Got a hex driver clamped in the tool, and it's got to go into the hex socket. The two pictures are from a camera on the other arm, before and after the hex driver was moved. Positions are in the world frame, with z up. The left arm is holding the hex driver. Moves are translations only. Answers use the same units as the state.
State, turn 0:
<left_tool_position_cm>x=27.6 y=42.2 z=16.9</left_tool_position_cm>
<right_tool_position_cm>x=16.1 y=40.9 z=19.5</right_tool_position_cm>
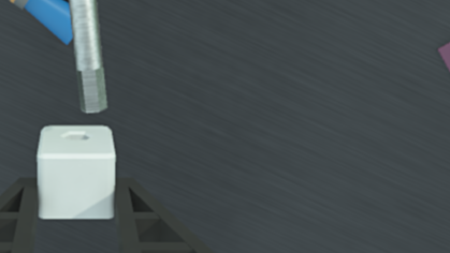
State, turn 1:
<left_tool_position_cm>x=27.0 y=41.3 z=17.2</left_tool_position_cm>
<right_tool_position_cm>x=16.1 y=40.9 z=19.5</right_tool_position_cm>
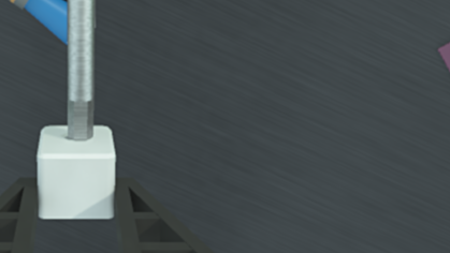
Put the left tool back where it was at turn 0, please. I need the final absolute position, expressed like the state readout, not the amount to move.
x=27.6 y=42.2 z=16.9
